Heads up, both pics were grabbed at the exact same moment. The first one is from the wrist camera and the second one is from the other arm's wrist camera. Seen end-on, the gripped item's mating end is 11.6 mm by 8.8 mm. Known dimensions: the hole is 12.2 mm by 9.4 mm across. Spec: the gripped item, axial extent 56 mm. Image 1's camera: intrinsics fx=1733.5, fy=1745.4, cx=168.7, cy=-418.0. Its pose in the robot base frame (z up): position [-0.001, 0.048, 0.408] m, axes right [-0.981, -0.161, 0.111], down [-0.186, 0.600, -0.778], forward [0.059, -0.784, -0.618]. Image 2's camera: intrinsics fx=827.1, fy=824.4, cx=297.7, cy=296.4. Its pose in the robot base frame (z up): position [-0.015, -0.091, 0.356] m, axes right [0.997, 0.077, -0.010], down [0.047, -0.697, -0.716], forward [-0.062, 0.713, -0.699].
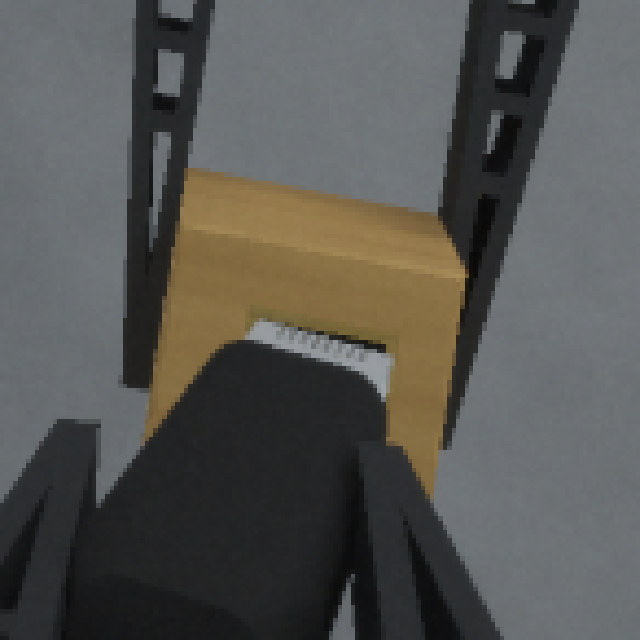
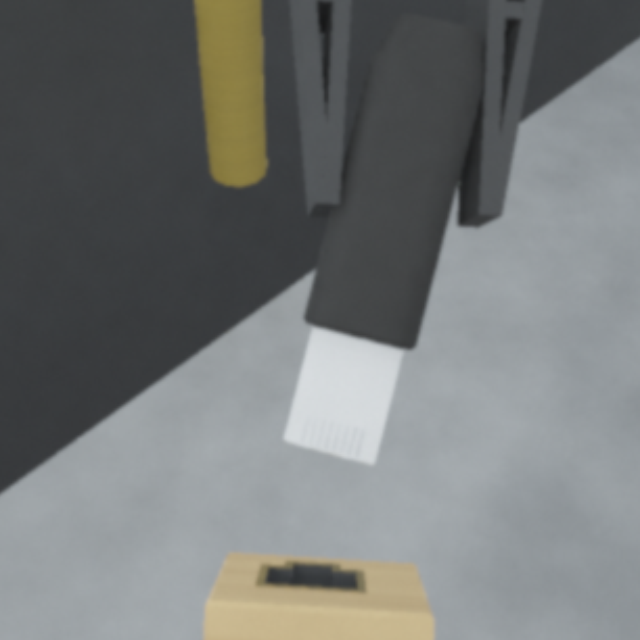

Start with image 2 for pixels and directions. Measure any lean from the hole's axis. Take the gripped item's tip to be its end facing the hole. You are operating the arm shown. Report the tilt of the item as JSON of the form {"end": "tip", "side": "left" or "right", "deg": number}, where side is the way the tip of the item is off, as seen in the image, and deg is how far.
{"end": "tip", "side": "left", "deg": 12}

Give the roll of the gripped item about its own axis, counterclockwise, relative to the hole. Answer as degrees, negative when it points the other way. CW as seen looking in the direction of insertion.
-1

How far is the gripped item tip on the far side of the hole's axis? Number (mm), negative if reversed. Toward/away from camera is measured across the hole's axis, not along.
-5

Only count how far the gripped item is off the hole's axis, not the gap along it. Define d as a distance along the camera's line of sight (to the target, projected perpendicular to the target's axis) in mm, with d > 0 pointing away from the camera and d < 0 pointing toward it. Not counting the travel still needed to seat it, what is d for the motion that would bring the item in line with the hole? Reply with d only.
5

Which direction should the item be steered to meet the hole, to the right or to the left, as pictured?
It should be steered to the left.

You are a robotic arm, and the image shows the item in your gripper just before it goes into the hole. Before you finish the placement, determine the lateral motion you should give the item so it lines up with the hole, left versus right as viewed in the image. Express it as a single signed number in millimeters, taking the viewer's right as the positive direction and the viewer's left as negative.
-1 mm
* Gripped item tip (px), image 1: (318, 377)
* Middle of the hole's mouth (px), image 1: (316, 370)
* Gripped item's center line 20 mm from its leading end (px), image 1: (276, 458)
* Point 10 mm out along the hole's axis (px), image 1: (321, 407)
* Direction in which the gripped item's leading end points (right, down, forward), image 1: [0.24, 0.14, 0.96]
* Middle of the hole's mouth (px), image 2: (311, 578)
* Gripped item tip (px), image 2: (328, 449)
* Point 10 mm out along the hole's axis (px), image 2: (315, 503)
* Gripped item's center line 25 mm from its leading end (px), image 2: (377, 261)
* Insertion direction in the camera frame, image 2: [-0.05, 1.00, -0.02]
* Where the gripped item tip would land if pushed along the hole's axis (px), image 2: (322, 591)
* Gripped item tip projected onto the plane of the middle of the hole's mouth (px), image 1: (309, 313)
